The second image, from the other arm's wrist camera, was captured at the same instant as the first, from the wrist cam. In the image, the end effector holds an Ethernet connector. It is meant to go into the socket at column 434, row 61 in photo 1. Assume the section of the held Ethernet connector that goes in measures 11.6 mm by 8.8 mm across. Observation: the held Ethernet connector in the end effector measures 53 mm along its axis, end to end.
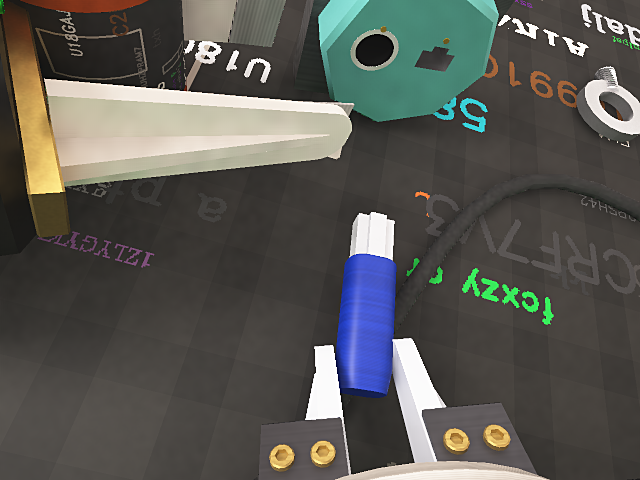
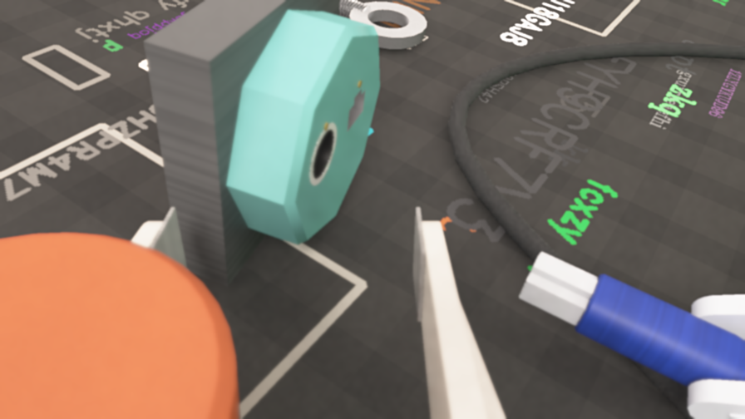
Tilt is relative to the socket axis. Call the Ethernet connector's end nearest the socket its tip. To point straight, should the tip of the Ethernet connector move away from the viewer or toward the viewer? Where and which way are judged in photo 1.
toward
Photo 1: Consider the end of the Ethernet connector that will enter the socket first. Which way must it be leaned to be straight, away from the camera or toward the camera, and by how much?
Toward the camera, 4°
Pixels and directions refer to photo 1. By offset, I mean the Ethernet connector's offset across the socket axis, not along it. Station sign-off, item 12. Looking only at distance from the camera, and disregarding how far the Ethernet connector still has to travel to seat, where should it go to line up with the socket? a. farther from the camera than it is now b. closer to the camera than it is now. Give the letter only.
b
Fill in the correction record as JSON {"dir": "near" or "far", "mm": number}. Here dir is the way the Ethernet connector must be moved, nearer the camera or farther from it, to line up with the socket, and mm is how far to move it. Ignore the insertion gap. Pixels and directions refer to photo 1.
{"dir": "near", "mm": 2.9}
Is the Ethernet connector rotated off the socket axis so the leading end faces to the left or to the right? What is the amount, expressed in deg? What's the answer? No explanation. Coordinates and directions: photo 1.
8° right
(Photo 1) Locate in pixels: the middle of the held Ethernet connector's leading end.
x=373, y=221
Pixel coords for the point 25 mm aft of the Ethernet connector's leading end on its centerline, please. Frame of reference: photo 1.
x=368, y=294
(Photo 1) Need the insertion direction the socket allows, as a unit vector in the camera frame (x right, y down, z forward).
[-0.04, -0.90, 0.42]
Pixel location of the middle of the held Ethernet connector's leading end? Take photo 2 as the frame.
x=529, y=274
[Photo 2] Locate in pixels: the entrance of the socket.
x=356, y=110
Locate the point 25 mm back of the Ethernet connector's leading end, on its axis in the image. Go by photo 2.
x=627, y=320
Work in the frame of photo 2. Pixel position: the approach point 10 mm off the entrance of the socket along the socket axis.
x=389, y=120
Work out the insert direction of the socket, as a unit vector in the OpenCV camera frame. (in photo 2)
[-0.93, -0.31, 0.19]
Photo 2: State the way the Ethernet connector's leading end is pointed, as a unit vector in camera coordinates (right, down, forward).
[-0.86, -0.41, 0.30]
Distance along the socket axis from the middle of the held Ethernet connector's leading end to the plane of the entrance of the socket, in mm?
57.9 mm
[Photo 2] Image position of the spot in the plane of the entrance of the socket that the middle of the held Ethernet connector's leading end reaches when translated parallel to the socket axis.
x=319, y=202
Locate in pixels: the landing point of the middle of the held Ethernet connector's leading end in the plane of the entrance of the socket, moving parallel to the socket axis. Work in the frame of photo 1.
x=358, y=86
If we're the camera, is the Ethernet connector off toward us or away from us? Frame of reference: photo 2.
toward us
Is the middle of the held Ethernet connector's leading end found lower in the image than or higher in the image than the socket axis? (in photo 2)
Lower
